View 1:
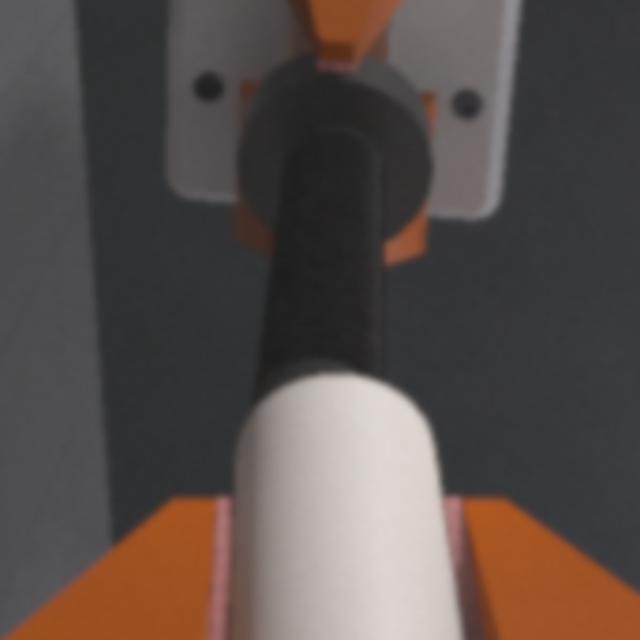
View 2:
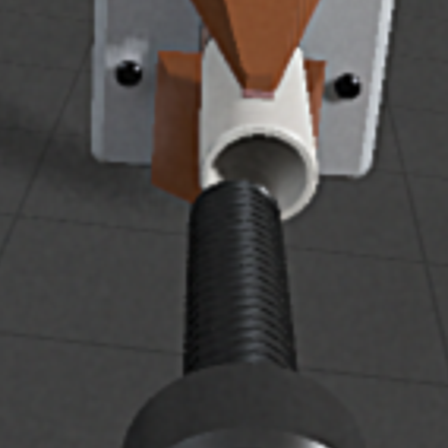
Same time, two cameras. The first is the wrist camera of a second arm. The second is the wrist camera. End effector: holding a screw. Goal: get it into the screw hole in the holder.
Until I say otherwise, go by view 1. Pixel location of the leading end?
[317, 421]

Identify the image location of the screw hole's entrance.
[334, 455]

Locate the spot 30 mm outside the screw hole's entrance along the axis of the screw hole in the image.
[322, 252]

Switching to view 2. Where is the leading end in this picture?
[234, 218]

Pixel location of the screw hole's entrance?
[258, 176]

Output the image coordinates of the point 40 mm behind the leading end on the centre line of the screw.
[242, 431]

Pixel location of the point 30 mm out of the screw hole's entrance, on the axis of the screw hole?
[267, 324]

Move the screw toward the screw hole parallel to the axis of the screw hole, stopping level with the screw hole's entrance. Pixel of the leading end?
[233, 182]

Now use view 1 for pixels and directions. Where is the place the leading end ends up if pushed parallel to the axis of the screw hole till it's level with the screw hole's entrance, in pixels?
[320, 488]

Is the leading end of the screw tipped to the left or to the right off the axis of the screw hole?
left

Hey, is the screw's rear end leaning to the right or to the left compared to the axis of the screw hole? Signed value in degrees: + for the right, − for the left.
4

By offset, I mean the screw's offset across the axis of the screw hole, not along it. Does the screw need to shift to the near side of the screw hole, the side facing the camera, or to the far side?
near

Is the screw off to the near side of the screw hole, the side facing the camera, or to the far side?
far
